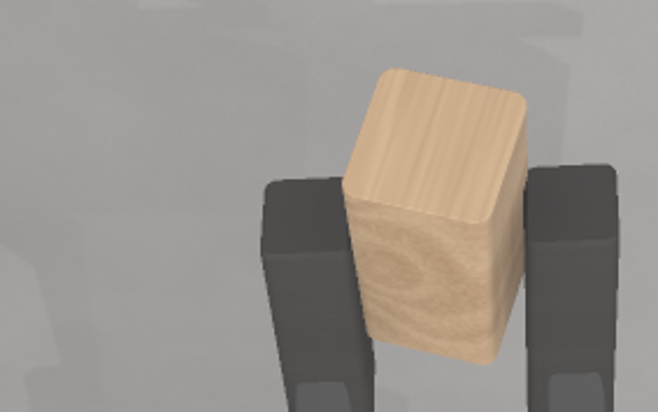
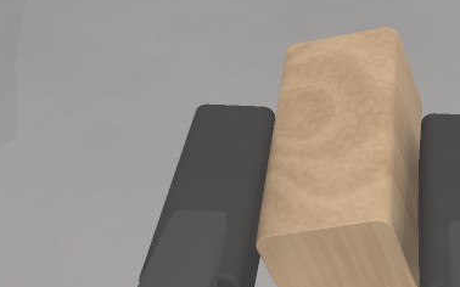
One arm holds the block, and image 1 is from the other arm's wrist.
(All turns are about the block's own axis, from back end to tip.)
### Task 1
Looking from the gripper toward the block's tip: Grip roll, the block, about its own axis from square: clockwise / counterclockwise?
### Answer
counterclockwise
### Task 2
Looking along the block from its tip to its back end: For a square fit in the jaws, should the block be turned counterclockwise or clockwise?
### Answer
counterclockwise
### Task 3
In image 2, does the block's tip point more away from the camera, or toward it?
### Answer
away
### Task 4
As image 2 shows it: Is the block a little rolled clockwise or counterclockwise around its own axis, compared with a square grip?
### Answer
counterclockwise
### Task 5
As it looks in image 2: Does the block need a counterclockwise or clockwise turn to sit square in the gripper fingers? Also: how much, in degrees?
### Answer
clockwise, 16.9 degrees
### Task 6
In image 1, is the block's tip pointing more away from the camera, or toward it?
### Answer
toward
